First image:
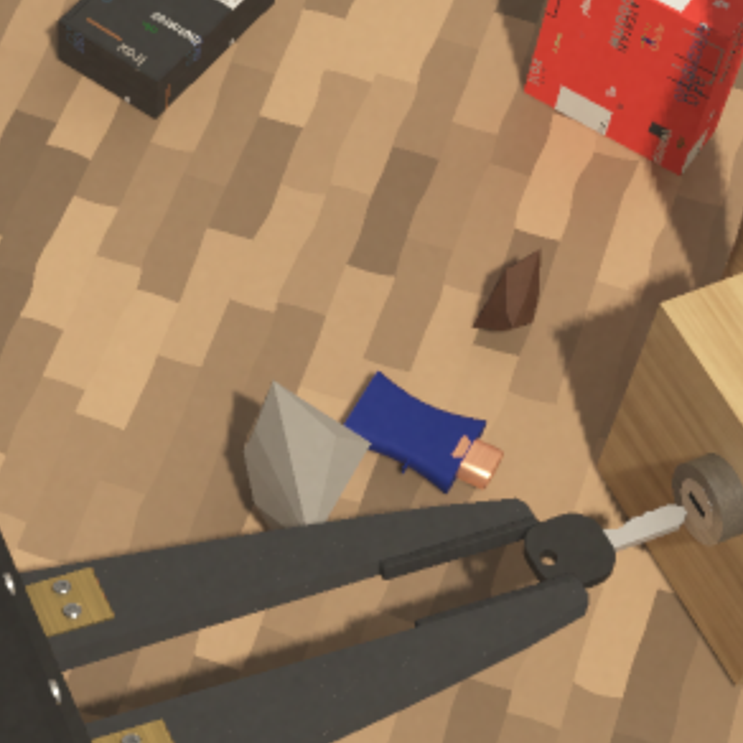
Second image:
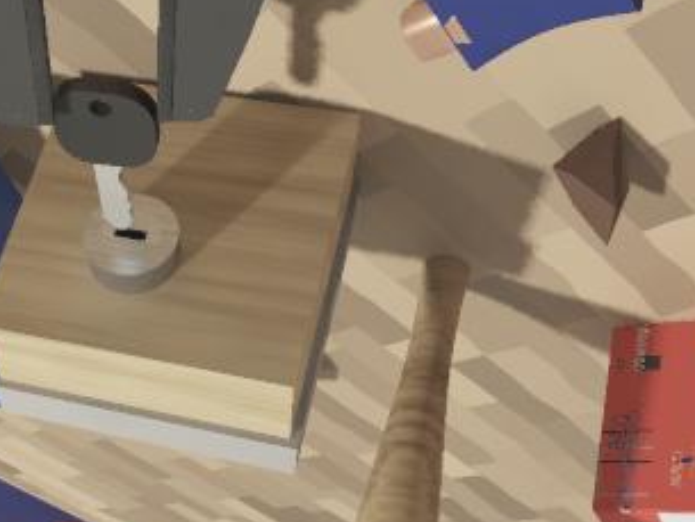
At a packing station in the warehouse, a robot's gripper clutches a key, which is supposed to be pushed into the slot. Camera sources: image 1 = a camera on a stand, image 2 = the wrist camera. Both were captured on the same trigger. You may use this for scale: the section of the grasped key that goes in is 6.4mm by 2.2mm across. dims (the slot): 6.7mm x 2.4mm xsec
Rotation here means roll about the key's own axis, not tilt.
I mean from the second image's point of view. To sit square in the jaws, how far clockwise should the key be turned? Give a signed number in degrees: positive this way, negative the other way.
-13
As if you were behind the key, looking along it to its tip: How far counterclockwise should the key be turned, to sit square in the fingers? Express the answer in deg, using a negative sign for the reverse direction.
13
